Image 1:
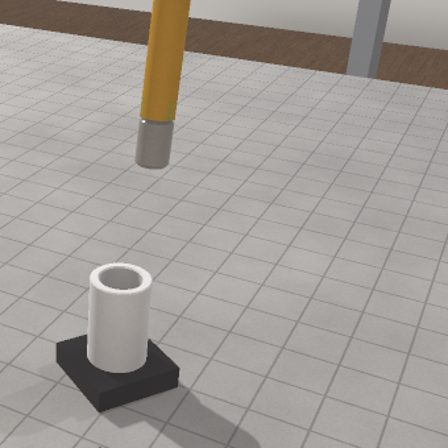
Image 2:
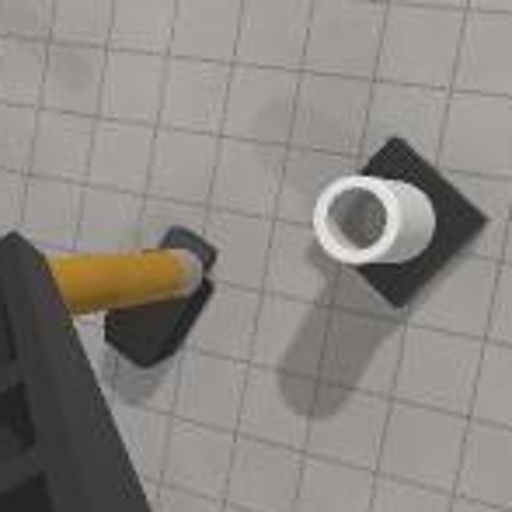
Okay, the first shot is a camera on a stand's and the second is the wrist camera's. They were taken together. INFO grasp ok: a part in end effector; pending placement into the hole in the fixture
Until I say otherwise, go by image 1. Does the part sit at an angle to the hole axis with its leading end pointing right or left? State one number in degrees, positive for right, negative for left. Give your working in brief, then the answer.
Leading end at (151, 165)
30 mm back along its center line: (166, 45)
If it were straight, that would be at (159, 48)
The difference has a component of 6.7 px right
At about 4.23 px/mm, that's 6.7 / 4.23 = 1.6 mm
Its back end leans asin(1.6 / 30) = 3° that way, so its leading end points left
Answer: -3

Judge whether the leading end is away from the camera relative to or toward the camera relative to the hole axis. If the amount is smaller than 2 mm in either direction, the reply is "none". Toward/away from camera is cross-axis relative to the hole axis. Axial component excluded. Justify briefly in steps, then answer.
Image 1: leading end at (151, 165), hole at (121, 277)
Image 2: leading end at (182, 272), hole at (355, 219)
Let g be the gap along the axis, d the offset away from image 1's camera, and s the offset to the right in image 1
s ≈ 6.2 mm
In image 1 it looks 28.7 mm out along the axis: 0.86 g + 0.5 d - 0.01 s = 28.7
In image 2 it looks 30.9 mm out along the axis: 0.31 g - 0.91 d - 0.27 s = 30.9
Solving: g = 45.3 mm, d = -20.4 mm
Answer: toward

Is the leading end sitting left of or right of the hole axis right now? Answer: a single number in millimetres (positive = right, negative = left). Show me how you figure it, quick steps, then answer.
Leading end at (151, 165), hole at (121, 277)
Gap along the axis ≈ 45.2 mm
Pushed straight in, it lands at (140, 316)
Its miss has a component of 21.4 px right
Scale that way ≈ 3.47 px/mm
Offset = 21.4 / 3.47 = 6.2 mm
Answer: 6.2

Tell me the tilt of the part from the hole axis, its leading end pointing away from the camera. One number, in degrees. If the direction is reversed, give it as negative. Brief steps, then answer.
If it were straight, the part would be seen about 68° from end-on
It's seen about 76° from end-on
Its back end leans 76 - 68 = 8° away from the camera, so its leading end points toward the camera
Answer: -8
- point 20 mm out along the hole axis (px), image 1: (124, 218)
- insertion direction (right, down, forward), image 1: [-0.01, 0.89, 0.46]
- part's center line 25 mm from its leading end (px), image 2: (138, 277)
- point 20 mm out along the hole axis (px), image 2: (322, 217)
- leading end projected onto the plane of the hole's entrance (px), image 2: (272, 268)
